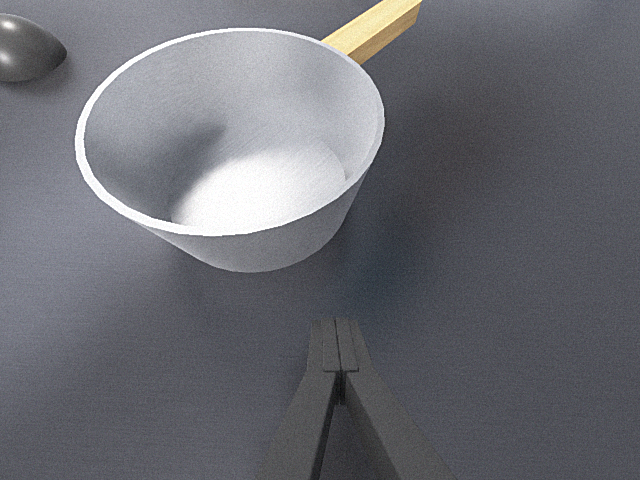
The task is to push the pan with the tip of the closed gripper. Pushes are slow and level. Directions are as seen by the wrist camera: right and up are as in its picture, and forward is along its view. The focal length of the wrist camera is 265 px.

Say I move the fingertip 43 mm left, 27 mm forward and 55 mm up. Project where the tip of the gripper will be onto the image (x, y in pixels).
(254, 218)

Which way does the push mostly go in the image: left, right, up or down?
up

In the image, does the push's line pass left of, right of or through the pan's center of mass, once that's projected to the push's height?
Left of it

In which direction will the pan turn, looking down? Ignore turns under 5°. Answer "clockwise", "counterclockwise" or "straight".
clockwise

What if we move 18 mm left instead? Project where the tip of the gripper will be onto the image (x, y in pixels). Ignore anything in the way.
(294, 332)

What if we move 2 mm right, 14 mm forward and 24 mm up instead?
(336, 276)

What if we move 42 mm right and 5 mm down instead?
(425, 343)
